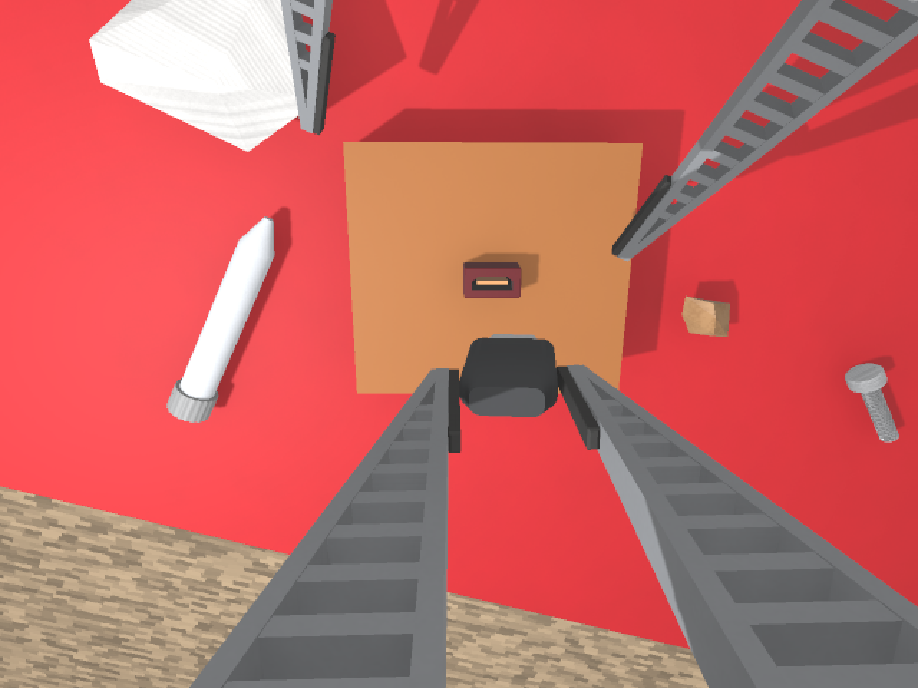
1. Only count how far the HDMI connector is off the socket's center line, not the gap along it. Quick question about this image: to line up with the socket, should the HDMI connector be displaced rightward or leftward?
It should be displaced leftward.
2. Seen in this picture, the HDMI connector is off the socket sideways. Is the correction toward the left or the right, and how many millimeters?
Toward the left, 0.9 mm
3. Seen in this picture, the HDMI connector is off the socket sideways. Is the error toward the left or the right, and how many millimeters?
Toward the right, 0.9 mm
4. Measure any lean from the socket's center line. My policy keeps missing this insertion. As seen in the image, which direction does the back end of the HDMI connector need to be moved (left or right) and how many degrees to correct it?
Right, 8 degrees
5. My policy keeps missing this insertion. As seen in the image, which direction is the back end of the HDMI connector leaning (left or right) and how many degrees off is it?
Left, 8 degrees
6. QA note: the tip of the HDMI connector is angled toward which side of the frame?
Right
